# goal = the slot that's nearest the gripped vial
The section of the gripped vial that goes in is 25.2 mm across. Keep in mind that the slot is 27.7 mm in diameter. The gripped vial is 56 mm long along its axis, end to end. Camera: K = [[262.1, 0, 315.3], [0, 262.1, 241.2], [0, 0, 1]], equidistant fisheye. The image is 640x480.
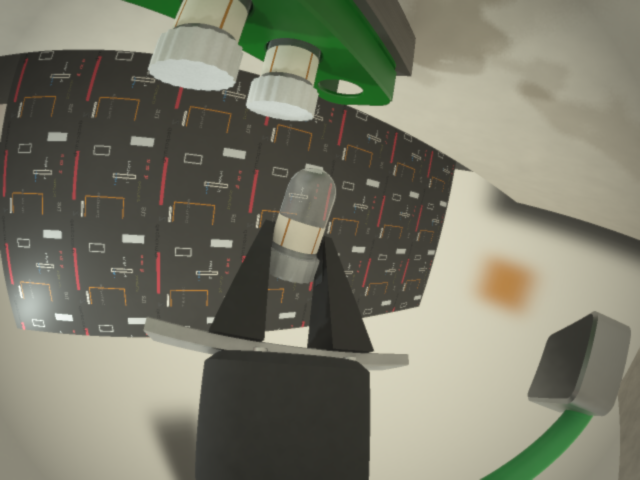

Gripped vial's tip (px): (319, 169)
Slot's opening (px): (340, 89)
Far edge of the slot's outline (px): (338, 96)
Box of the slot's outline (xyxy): [318, 79, 362, 97]
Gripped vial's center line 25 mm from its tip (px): (304, 215)
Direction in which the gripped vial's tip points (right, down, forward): [0.32, -0.93, -0.17]
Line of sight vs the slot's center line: 68 degrees
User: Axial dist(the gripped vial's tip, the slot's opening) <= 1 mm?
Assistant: No
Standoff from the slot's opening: 54.1 mm
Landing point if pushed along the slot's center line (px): (338, 74)
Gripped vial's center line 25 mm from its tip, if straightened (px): (310, 216)
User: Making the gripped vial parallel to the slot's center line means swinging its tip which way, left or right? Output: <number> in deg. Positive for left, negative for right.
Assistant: 8
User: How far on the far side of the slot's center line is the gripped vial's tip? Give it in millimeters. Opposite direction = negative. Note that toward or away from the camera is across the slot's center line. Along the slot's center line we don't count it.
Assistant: -22.2
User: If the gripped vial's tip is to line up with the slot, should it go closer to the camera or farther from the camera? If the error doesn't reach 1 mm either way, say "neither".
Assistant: Farther
